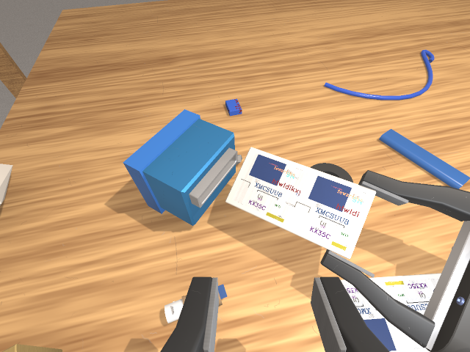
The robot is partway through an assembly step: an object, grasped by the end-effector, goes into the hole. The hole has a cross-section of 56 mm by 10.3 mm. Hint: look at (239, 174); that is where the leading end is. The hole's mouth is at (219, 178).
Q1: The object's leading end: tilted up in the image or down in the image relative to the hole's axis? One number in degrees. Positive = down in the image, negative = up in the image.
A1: 3
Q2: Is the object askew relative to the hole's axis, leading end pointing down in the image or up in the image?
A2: down
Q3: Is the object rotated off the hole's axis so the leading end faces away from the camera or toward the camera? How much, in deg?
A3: away, 3 degrees
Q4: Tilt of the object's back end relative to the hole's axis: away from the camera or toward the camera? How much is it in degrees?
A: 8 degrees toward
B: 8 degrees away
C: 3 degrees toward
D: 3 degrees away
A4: C
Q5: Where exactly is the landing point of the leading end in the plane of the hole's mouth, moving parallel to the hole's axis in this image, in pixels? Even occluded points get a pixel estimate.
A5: (228, 169)
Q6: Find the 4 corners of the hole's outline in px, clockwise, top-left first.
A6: (236, 153), (236, 161), (201, 205), (199, 198)
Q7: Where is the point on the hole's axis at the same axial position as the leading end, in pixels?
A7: (230, 183)
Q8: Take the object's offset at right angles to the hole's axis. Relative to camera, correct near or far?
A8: Near
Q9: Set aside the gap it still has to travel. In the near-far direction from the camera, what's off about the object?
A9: It's too far from the camera.
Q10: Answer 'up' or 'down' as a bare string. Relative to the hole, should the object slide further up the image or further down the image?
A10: down
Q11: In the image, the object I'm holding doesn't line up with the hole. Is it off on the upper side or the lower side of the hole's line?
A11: upper
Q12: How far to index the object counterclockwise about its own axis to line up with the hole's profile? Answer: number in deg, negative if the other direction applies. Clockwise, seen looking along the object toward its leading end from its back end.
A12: -27
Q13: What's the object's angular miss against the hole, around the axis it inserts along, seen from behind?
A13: 27 degrees counterclockwise
